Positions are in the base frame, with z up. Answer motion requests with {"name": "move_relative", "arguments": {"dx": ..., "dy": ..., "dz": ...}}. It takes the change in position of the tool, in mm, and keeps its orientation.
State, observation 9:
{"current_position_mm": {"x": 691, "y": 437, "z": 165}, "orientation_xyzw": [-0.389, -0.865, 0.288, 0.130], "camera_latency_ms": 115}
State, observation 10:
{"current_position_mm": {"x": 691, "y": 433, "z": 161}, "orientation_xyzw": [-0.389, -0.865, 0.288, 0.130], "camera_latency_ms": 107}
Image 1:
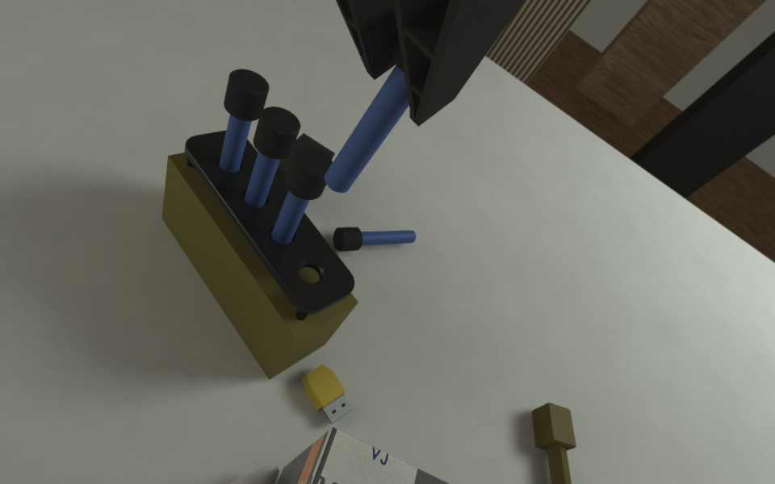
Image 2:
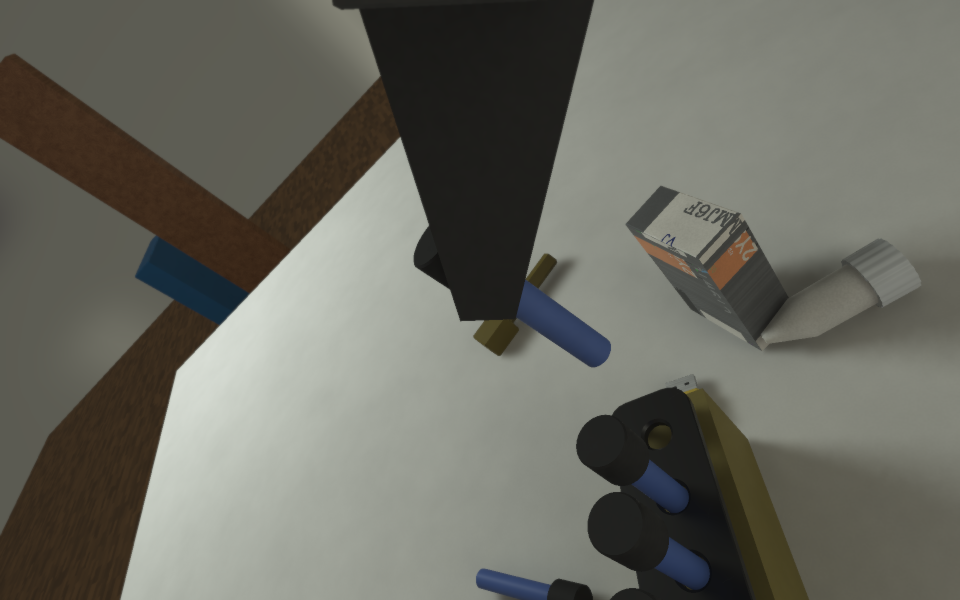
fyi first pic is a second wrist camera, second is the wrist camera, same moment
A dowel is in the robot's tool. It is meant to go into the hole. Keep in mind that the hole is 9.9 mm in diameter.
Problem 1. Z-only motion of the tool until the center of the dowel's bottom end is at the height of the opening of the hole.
{"name": "move_relative", "arguments": {"dx": 0, "dy": 0, "dz": -57}}
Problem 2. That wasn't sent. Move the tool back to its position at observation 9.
{"name": "move_relative", "arguments": {"dx": 0, "dy": 4, "dz": 4}}
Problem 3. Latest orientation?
[-0.389, -0.865, 0.288, 0.130]
